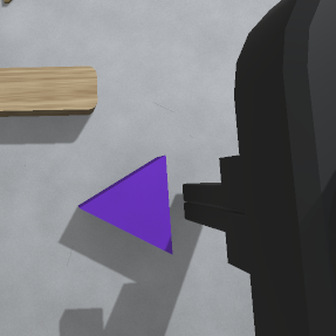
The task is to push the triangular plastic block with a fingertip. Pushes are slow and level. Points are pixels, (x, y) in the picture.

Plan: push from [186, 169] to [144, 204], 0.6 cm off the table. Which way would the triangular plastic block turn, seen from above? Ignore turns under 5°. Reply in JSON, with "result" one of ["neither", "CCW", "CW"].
{"result": "neither"}
